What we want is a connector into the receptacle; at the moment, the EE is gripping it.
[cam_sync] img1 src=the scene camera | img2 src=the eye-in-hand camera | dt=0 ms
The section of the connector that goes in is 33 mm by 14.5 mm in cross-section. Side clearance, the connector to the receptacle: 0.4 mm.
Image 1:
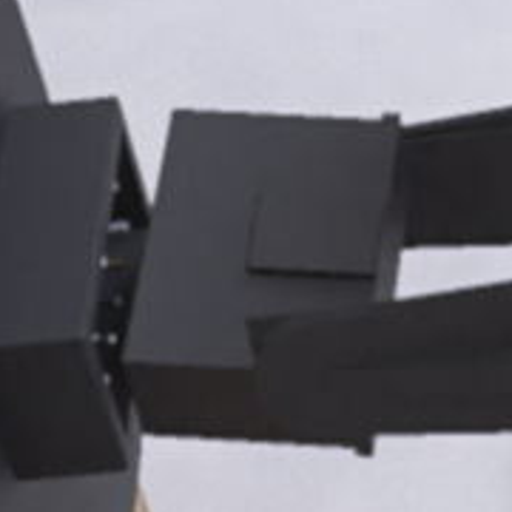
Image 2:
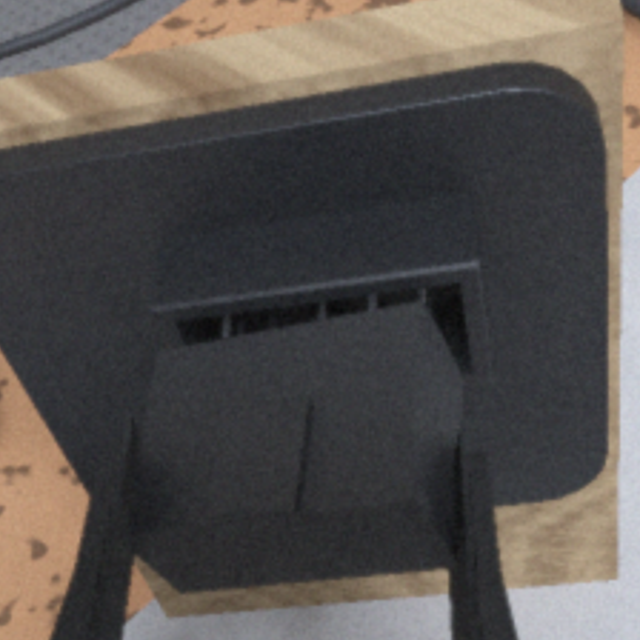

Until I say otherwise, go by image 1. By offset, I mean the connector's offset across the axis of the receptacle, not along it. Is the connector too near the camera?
Yes

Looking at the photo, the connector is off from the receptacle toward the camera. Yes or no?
Yes

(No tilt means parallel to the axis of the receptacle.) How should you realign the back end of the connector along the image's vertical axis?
Tilt it up

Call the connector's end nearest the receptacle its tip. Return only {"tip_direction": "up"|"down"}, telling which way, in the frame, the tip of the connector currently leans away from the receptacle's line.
{"tip_direction": "up"}
